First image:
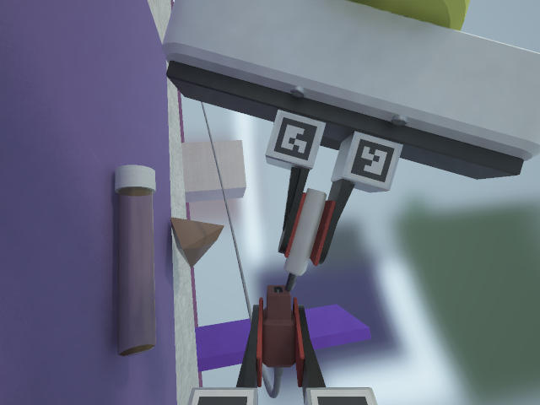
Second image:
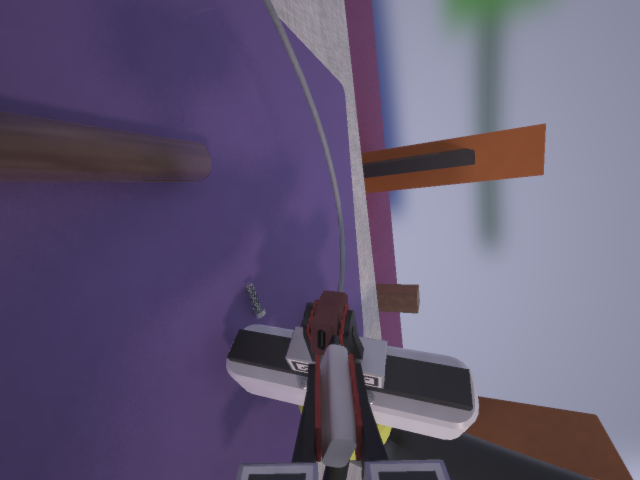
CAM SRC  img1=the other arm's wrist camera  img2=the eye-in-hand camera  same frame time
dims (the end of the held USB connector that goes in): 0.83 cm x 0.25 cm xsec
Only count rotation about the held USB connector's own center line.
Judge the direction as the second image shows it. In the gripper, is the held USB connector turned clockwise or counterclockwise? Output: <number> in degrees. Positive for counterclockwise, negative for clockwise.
-18
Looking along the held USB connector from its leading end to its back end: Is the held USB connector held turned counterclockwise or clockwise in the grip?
Counterclockwise
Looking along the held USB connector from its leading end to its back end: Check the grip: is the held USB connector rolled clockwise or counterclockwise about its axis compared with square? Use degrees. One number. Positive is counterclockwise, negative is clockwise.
+18
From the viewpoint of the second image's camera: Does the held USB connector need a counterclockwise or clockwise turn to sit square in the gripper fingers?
Counterclockwise
